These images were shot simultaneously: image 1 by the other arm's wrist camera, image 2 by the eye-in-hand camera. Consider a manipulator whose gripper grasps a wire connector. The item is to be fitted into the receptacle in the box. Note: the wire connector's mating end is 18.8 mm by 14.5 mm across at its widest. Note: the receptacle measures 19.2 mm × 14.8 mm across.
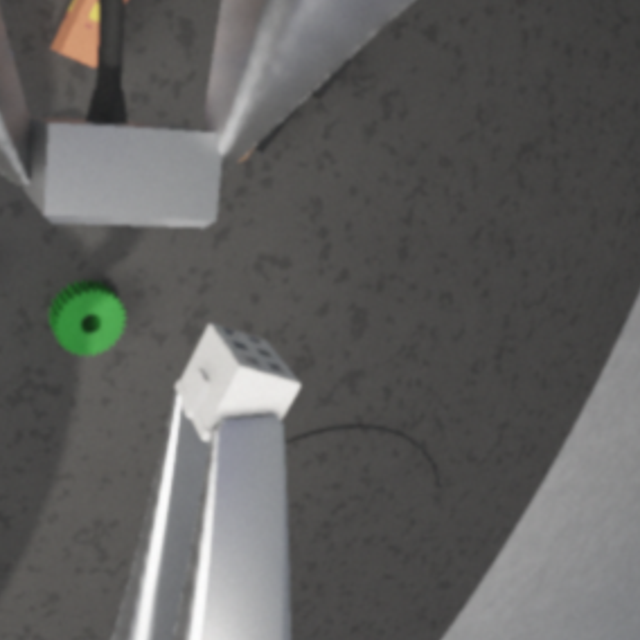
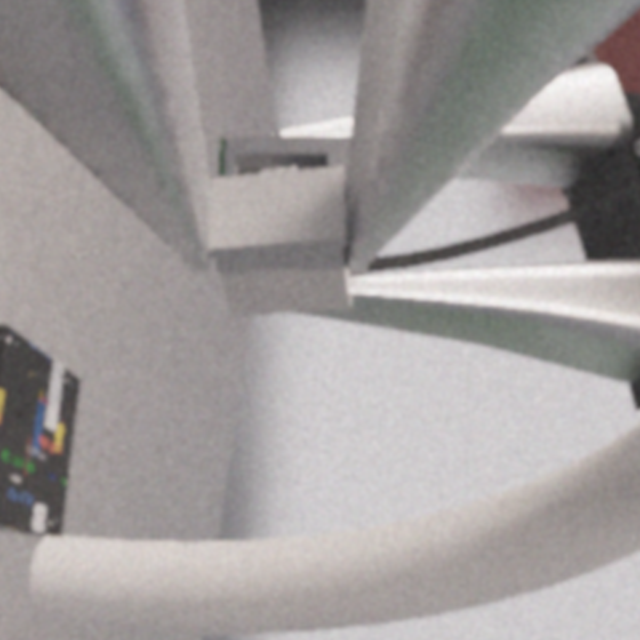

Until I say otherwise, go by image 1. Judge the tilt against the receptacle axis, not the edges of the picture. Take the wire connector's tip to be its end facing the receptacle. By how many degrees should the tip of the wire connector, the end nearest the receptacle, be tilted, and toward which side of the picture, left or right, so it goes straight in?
19° to the left
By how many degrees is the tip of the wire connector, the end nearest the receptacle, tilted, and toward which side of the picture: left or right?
19° to the right
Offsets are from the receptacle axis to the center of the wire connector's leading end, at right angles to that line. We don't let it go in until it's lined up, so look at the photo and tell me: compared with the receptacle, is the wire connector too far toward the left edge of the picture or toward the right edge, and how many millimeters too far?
Toward the right edge, 31.7 mm
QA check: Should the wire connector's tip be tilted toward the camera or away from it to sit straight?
The tip should be tilted 2° away from the camera.
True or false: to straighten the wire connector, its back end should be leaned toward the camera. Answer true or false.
true
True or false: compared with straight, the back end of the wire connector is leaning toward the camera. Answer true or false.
false
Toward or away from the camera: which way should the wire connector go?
Toward the camera
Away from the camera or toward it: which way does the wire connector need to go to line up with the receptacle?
toward
